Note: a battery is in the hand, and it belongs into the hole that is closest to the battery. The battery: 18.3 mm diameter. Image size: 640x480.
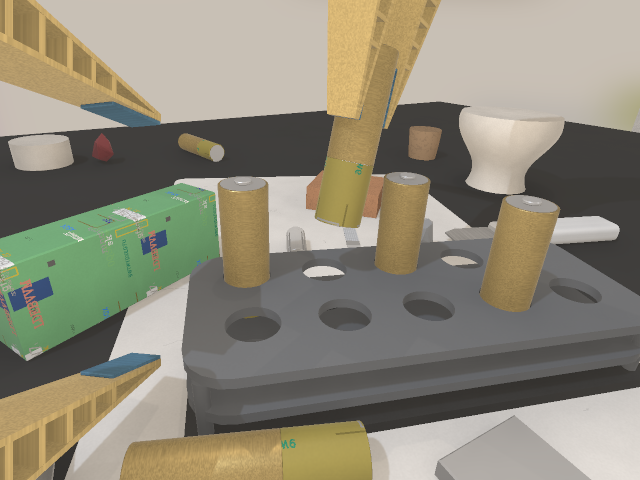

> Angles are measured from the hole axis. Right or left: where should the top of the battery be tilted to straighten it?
left
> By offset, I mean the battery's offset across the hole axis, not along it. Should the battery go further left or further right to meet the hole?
left
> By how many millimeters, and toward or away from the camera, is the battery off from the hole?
2 mm toward the camera.
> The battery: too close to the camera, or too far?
Too close
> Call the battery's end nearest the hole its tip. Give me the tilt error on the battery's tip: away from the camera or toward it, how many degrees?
Toward the camera, 12.9°
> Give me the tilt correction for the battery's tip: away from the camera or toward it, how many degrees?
Away from the camera, 12.9°
